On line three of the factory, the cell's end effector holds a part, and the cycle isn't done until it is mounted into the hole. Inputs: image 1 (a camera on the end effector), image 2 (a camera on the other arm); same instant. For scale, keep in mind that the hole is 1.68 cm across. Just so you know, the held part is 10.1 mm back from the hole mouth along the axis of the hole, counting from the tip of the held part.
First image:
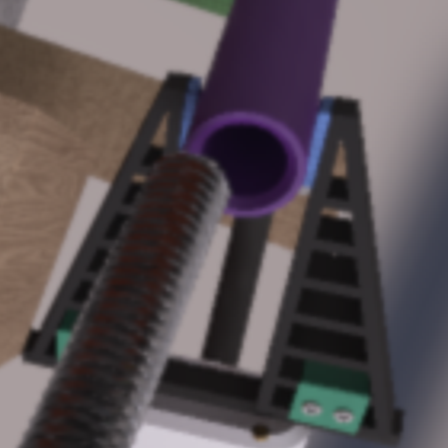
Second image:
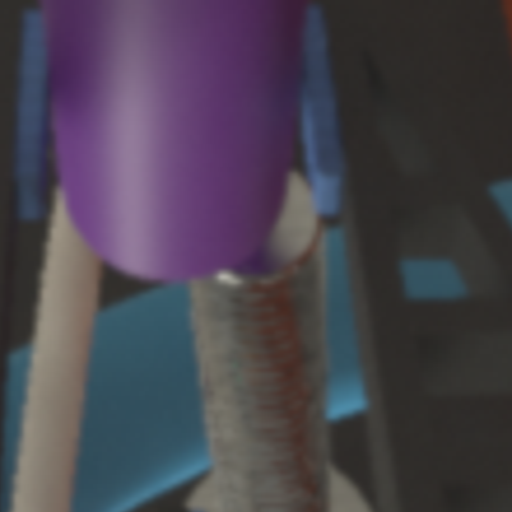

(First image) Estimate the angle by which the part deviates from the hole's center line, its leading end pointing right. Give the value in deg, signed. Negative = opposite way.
4

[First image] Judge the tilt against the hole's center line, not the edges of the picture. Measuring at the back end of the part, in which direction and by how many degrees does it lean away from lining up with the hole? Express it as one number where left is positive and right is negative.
+4°

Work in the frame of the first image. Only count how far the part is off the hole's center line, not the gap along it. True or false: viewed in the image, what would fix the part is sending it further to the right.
True

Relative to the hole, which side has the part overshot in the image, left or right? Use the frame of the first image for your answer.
Left

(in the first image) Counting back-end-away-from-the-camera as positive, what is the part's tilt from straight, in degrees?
6 degrees

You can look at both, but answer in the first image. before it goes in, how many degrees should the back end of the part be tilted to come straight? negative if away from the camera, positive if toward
+6°
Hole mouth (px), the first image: [241, 166]
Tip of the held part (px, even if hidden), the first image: [188, 184]
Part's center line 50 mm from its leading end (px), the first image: [106, 375]
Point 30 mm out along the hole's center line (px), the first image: [216, 258]
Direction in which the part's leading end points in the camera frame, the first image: [0.39, -0.68, 0.62]
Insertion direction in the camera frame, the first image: [0.32, -0.63, 0.70]
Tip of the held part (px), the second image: [251, 215]
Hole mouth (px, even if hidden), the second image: [174, 174]
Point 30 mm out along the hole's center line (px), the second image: [174, 301]
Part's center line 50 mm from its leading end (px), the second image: [268, 431]
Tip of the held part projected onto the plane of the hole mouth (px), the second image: [255, 168]
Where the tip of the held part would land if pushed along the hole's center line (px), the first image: [197, 156]

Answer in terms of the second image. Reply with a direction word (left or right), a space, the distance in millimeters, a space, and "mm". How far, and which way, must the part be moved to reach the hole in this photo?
left 8.4 mm

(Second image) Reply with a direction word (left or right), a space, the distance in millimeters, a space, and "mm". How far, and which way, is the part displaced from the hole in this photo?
right 8.4 mm
